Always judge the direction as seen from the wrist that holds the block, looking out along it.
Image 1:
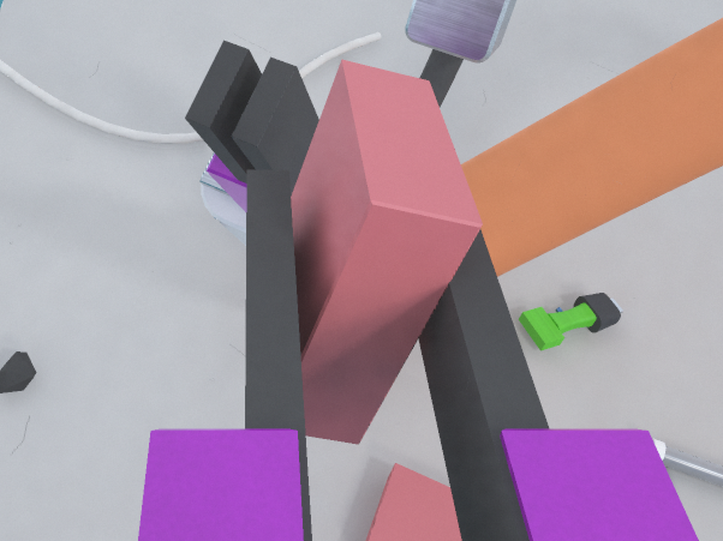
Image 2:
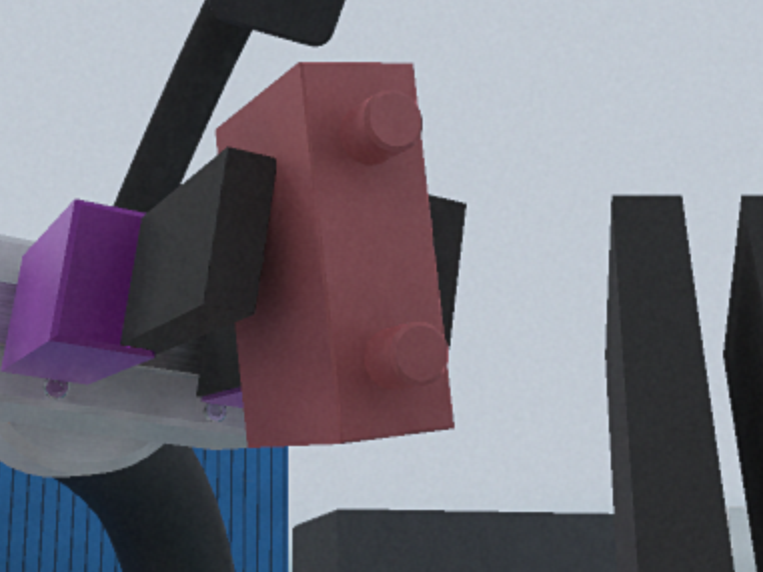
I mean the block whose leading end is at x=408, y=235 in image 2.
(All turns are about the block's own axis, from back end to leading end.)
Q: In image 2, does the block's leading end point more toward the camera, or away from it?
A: Toward
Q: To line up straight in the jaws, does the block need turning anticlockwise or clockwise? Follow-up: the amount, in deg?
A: Anticlockwise, 15.0 deg
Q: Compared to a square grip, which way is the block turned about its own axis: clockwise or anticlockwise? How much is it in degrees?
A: Clockwise, 15.0 deg
